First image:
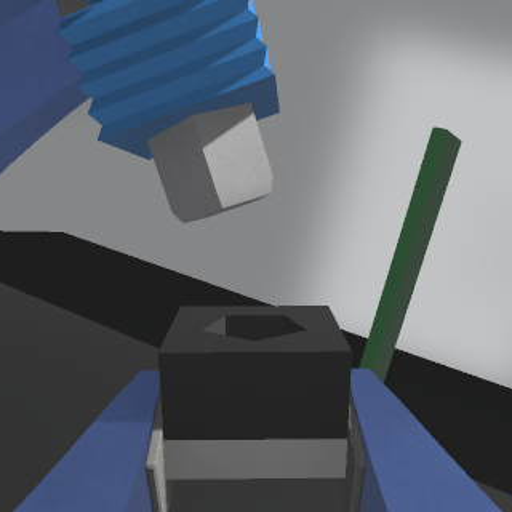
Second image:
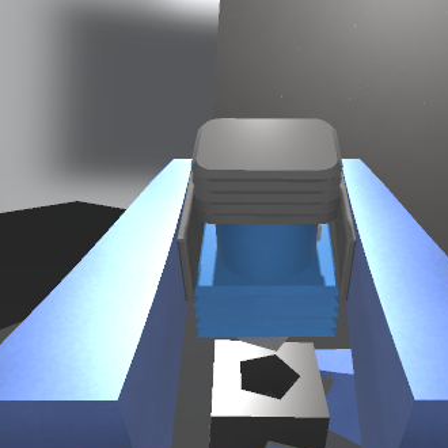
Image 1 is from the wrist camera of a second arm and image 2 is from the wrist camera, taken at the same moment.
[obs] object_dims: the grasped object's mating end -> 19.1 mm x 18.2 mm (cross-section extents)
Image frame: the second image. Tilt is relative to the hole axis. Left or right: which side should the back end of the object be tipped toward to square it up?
Right
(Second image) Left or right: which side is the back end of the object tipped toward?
Left
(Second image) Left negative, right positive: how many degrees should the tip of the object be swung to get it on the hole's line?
-3°
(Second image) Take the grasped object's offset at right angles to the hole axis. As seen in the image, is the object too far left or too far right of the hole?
Too far left
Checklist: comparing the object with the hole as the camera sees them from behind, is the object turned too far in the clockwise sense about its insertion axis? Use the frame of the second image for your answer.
Yes
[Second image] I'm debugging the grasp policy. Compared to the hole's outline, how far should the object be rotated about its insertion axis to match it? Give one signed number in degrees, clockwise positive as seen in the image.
-3°
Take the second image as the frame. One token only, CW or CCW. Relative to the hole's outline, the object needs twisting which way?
CCW
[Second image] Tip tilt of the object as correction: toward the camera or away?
As correction, the tip should be tilted 18° toward the camera.
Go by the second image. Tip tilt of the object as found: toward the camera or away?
As found, the tip is tilted 18° away from the camera.
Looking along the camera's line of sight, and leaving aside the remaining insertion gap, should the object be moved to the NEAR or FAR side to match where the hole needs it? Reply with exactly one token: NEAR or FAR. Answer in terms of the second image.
FAR
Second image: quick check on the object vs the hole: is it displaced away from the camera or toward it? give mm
toward the camera, 5.0 mm
